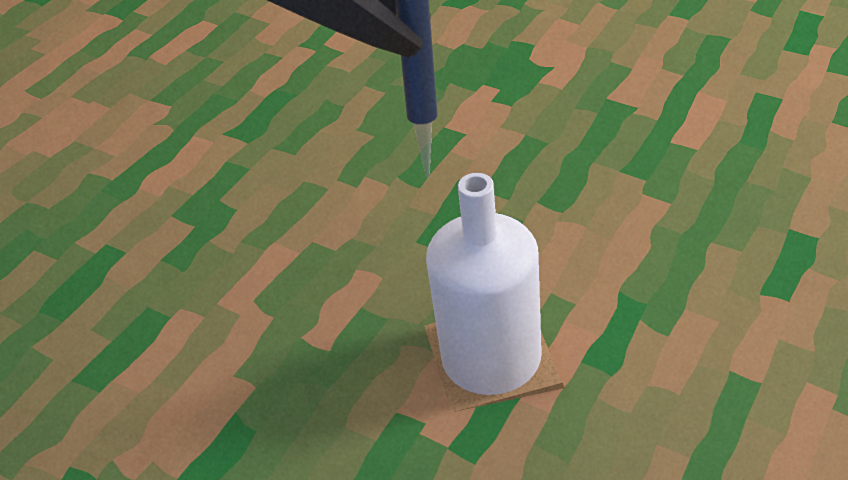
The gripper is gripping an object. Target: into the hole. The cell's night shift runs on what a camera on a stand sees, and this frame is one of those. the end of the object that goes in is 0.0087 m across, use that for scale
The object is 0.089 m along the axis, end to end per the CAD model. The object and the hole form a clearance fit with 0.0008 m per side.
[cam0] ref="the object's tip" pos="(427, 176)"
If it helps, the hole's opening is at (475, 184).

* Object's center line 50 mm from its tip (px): (418, 77)
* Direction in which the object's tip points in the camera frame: [0.07, 0.78, 0.62]
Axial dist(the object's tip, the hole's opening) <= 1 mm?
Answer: No
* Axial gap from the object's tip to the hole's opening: 4 mm
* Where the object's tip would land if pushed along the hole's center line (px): (428, 182)
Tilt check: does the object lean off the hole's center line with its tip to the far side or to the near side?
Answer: Near side
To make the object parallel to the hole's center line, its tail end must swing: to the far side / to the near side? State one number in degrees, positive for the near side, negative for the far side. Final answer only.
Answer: +8
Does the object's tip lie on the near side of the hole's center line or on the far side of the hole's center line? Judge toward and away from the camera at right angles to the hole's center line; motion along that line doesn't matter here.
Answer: Far side
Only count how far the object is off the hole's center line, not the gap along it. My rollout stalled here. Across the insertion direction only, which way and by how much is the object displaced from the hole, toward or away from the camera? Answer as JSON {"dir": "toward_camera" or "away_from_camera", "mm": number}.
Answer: {"dir": "away_from_camera", "mm": 4}
